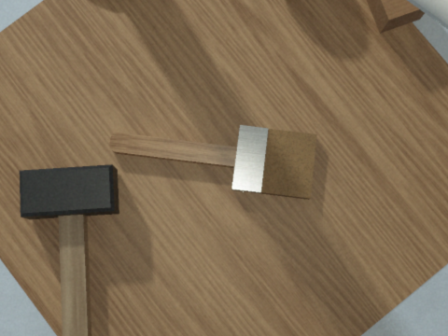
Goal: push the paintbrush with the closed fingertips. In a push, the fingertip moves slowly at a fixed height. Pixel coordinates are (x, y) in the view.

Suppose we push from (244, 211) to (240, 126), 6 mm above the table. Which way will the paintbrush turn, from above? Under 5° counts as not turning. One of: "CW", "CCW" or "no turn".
CCW
